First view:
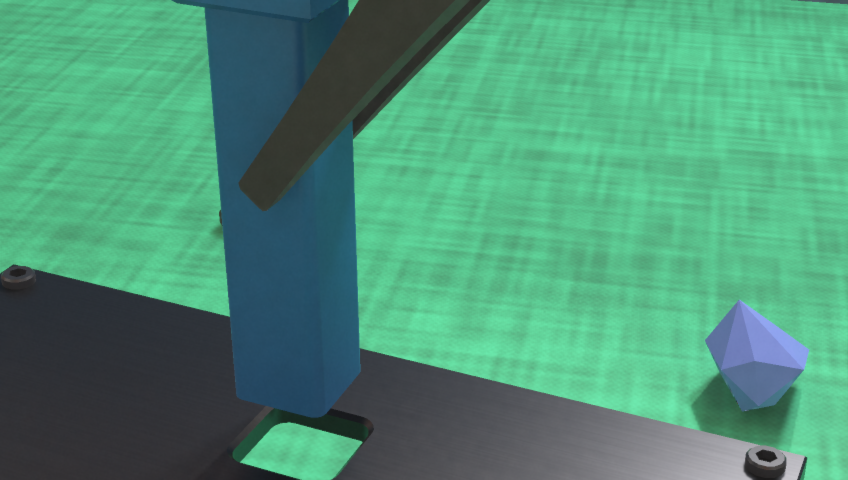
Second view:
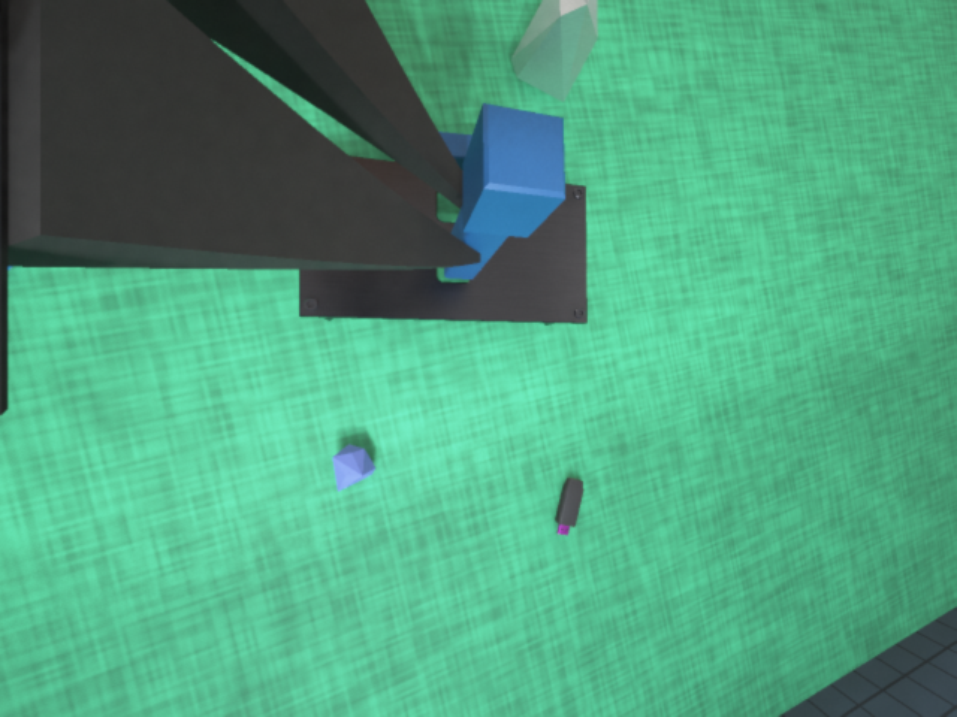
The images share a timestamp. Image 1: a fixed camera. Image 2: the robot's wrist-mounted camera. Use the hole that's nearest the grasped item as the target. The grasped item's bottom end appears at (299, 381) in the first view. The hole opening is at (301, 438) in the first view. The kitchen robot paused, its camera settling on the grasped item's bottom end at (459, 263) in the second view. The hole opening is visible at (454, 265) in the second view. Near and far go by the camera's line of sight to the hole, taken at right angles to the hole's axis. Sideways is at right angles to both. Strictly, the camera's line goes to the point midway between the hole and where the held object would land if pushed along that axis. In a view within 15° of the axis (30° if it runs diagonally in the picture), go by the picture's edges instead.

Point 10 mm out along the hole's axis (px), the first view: (299, 384)
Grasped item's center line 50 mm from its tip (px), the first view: (281, 79)
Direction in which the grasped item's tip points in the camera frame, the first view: [0.01, 0.87, 0.48]
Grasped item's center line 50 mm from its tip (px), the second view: (484, 220)
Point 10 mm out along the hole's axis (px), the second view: (457, 259)
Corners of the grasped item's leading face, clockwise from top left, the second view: (443, 247), (474, 249), (474, 279), (444, 277)
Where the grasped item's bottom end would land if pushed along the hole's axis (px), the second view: (456, 268)
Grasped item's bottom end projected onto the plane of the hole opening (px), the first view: (300, 431)
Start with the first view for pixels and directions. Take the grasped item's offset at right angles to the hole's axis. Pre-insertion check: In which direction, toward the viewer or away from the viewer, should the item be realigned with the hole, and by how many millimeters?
Toward the viewer, 1.9 mm
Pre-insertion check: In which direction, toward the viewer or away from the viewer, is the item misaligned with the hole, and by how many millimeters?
Away from the viewer, 1.9 mm
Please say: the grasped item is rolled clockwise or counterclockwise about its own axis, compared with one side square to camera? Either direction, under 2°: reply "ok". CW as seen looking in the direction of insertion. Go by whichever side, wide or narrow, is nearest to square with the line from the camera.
Clockwise
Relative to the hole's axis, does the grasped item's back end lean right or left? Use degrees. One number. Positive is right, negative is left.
-1
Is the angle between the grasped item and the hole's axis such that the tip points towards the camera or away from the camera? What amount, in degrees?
Away, 2°
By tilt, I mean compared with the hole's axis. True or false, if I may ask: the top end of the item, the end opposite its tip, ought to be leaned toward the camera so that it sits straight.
False
